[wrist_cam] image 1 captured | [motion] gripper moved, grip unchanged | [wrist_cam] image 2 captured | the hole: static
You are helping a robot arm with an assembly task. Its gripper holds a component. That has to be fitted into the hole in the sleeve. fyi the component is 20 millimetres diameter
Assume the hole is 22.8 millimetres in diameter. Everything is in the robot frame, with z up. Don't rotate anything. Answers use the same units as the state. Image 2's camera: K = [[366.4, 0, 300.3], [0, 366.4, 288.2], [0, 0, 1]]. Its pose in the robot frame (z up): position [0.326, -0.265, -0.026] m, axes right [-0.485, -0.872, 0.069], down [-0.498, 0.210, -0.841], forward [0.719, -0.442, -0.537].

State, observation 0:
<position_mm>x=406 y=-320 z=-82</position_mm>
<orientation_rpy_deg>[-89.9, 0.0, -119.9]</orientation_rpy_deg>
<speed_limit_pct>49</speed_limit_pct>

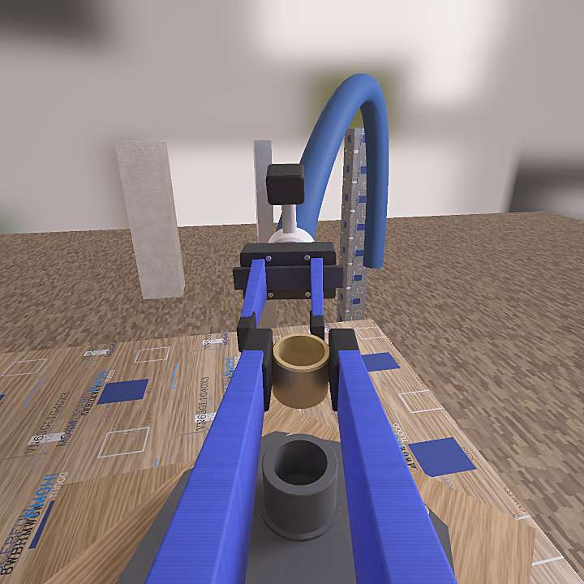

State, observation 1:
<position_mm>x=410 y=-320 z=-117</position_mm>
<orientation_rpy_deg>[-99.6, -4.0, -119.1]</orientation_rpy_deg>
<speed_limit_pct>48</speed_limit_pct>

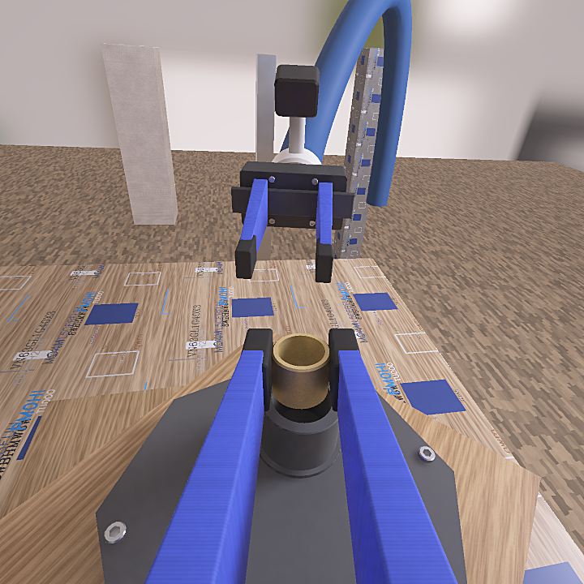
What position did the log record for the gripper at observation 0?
x=406 y=-320 z=-82
